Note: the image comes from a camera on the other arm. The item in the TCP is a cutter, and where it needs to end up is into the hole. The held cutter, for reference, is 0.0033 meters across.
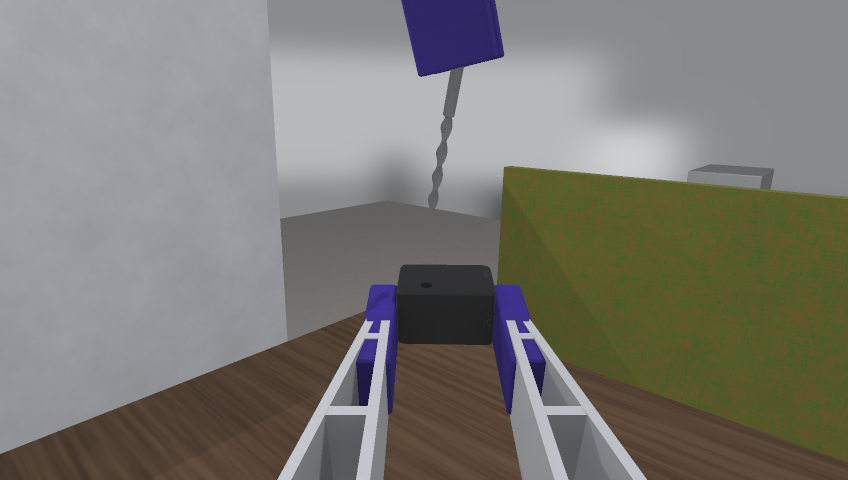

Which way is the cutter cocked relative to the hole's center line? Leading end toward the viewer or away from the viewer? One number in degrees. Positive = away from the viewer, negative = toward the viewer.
17
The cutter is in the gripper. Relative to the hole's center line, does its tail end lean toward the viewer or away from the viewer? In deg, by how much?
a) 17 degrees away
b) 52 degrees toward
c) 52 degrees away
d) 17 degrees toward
d
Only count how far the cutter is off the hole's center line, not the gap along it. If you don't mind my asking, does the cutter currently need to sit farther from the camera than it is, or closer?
closer
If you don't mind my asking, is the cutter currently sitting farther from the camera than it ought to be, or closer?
farther
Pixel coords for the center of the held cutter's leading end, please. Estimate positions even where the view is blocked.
[431, 208]
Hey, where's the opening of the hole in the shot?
[426, 285]
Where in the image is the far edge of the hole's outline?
[426, 282]
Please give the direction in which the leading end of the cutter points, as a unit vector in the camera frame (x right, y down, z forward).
[-0.14, 0.77, 0.62]
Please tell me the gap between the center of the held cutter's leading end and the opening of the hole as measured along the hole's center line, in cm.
2.26 cm
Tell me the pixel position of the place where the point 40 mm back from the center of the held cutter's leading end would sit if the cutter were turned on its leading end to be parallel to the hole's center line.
[432, 76]
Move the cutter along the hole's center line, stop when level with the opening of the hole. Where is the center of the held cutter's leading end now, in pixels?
[430, 271]
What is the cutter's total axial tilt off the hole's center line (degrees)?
19 degrees
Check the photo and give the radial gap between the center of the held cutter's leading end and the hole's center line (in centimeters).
1.01 cm
